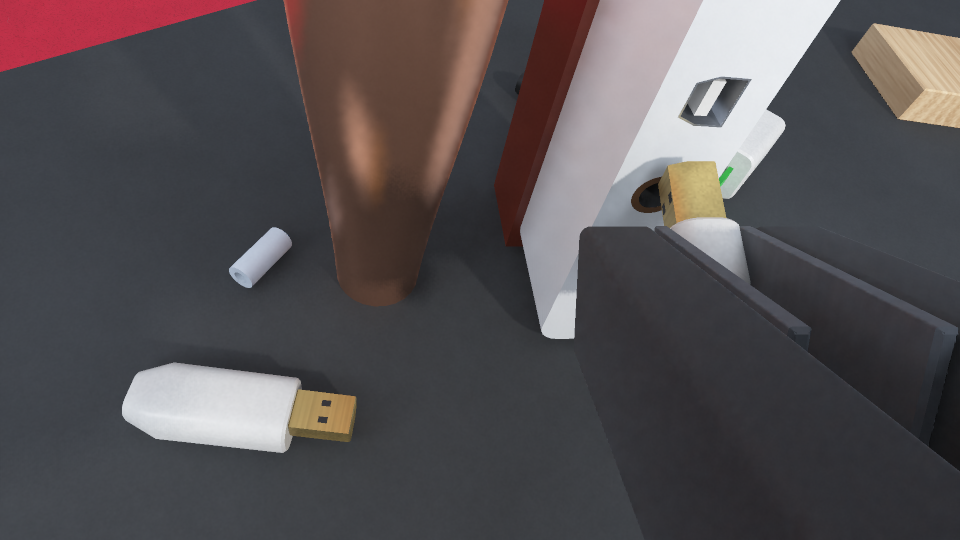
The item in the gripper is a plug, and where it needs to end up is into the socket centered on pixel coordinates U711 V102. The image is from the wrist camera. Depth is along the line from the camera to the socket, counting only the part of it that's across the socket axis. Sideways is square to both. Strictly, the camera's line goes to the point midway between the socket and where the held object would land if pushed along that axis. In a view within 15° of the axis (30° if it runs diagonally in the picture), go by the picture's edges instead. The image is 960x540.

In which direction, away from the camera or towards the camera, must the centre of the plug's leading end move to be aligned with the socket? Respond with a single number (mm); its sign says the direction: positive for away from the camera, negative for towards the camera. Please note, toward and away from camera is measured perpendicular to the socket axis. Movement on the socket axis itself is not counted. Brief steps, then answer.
Tip at x=684, y=173, socket at x=711, y=102
Gap along the axis ≈ 3.0 mm
Pushed straight in, it lands at x=678, y=161
Its miss has a component of 37.2 px away from the camera
Scale that way ≈ 4.14 px/mm
Offset = 37.2 / 4.14 = 9.0 mm
Answer: -9.0

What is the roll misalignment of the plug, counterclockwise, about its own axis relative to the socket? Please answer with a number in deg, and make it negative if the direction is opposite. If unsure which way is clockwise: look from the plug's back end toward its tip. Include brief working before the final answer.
Across its tip, its midline runs from x=662, y=173 to x=706, y=173
Matched to the socket, that would run from x=664, y=171 to x=704, y=176
So it's rolled about 11° counterclockwise
Answer: 11

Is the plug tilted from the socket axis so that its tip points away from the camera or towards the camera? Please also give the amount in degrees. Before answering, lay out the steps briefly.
Tip at x=684, y=173
10 mm back along its center line: x=693, y=226
If it were straight, that would be at x=705, y=218
The difference has a component of 3.8 px away from the camera
At about 3.6 px/mm, that's 3.8 / 3.6 = 1.1 mm
Its back end leans asin(1.1 / 10) = 6° that way, so its tip points towards the camera
Answer: towards, 6 degrees

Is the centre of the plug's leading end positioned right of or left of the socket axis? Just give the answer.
left

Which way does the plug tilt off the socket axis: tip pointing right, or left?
right

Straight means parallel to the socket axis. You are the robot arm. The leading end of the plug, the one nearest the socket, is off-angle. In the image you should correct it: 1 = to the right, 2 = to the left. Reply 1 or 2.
2

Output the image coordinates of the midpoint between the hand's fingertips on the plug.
x=694, y=292

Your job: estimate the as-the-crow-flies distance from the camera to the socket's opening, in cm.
10.1 cm

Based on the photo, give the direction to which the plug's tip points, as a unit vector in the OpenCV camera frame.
[0.00, -0.91, 0.40]
